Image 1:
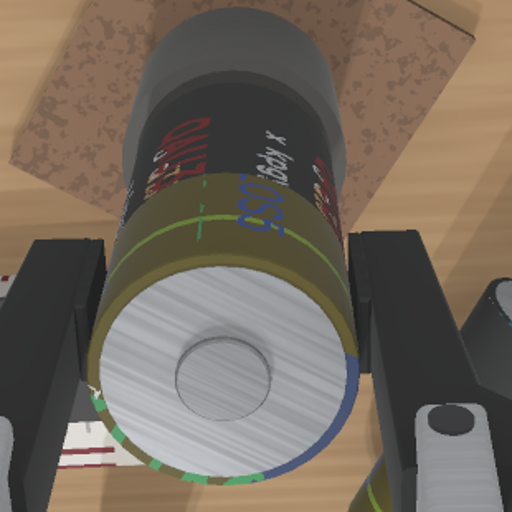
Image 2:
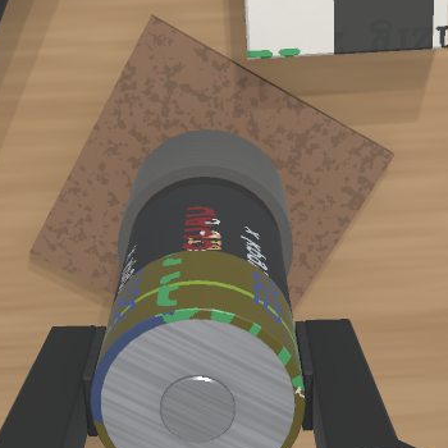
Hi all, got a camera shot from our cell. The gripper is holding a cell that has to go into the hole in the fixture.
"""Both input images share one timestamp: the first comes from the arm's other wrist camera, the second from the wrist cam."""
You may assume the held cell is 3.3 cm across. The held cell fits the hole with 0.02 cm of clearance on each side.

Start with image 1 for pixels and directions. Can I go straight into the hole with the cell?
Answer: Yes. It's lined up and straight, so guide it straight in.
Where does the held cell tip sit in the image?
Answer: (233, 175)
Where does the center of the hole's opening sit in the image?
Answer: (234, 163)
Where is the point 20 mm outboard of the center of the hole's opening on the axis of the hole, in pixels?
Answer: (231, 213)
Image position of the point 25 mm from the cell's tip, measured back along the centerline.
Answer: (230, 241)
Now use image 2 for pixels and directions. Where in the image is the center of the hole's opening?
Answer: (205, 250)
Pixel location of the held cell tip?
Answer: (204, 257)
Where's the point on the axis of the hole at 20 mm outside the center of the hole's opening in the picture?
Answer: (203, 287)
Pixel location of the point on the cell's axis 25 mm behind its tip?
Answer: (202, 307)
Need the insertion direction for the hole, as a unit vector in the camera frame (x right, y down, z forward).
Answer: [0.00, -0.40, 0.92]
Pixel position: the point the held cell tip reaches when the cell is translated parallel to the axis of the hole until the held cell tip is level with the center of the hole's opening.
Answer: (205, 249)
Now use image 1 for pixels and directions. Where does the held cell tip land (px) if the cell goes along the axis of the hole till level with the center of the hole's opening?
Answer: (234, 164)
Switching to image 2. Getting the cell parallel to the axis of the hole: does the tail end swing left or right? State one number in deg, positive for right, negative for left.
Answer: 0
